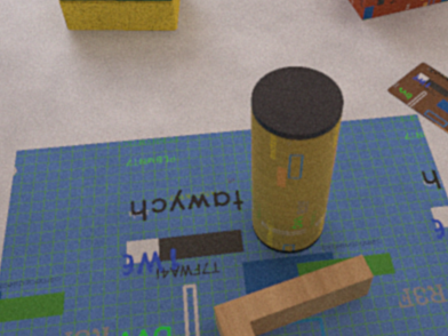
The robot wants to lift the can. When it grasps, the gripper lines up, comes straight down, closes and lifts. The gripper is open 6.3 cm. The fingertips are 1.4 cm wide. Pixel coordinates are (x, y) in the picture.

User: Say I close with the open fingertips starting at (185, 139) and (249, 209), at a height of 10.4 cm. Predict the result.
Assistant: The fingers miss it, and close on air.
